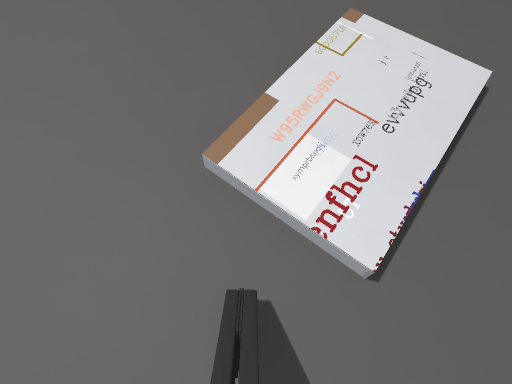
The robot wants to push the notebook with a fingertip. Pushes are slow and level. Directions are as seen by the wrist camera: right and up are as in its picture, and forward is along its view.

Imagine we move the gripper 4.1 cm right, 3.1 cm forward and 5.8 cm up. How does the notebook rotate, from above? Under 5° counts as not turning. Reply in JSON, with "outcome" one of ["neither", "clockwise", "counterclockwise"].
{"outcome": "neither"}

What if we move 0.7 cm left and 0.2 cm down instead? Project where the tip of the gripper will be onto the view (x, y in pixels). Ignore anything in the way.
(225, 311)

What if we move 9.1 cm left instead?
(24, 307)

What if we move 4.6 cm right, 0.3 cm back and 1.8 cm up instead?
(353, 265)

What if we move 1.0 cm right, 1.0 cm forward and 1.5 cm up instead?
(264, 265)
